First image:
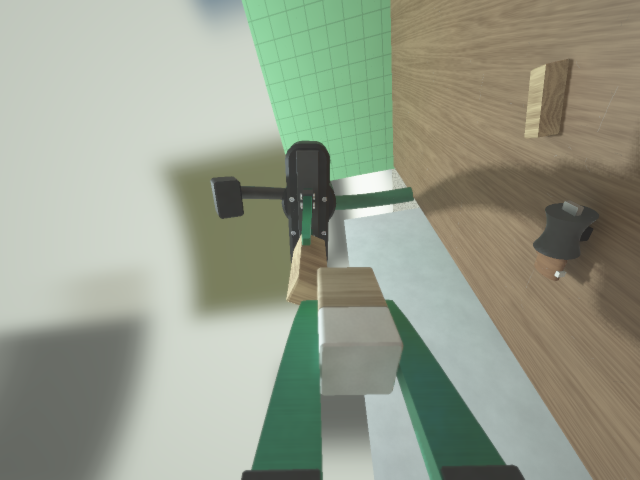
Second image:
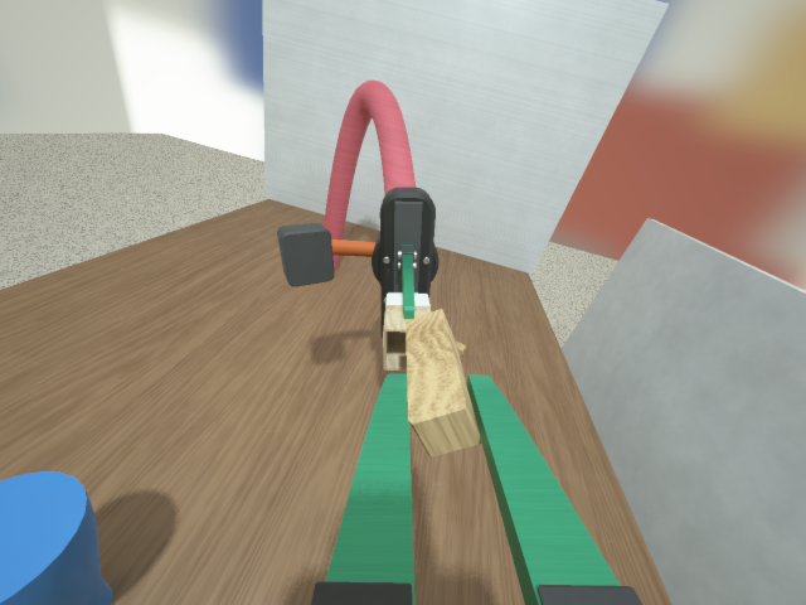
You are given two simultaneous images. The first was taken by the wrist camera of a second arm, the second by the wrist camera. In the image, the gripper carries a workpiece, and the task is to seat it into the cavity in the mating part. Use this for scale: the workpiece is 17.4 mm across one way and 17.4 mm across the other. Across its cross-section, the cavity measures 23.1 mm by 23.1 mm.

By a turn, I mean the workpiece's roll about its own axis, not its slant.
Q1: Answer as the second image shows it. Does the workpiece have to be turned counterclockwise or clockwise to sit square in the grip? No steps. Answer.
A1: clockwise
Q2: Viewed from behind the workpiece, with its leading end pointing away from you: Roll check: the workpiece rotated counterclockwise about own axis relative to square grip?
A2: yes
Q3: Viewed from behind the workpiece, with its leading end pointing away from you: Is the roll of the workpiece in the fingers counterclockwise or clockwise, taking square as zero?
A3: counterclockwise
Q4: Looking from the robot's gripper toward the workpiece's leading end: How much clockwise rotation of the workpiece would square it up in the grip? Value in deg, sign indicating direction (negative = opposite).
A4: +24.2
